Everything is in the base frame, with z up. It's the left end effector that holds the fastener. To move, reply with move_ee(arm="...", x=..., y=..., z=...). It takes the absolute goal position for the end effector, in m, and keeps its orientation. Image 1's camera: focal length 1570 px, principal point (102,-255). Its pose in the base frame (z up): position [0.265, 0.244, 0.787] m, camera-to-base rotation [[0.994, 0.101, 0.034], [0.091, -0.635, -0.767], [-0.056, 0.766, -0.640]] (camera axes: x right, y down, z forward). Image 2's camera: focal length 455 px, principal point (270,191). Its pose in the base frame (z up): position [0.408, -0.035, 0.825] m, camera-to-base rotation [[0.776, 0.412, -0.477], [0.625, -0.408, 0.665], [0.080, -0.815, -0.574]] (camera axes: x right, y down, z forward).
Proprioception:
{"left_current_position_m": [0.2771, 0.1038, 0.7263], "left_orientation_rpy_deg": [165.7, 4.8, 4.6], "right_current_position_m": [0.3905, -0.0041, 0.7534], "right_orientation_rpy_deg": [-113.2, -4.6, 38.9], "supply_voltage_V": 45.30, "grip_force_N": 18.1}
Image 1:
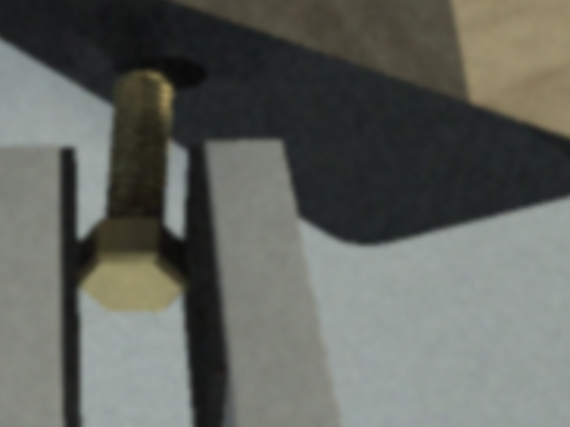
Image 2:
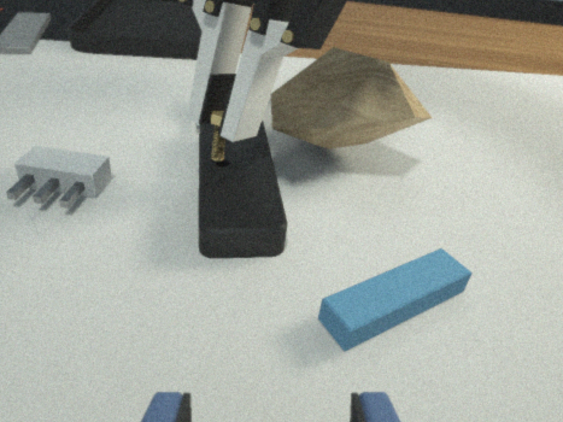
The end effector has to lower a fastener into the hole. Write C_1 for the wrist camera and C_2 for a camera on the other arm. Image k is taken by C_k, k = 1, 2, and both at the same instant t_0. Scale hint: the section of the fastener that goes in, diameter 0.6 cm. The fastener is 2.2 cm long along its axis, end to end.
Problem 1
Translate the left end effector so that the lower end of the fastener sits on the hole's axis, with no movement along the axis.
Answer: move_ee(arm="left", x=0.2798, y=0.1045, z=0.7263)
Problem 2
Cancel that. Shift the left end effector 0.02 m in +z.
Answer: move_ee(arm="left", x=0.2771, y=0.1038, z=0.7463)
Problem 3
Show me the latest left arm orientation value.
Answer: [165.7, 4.8, 4.6]
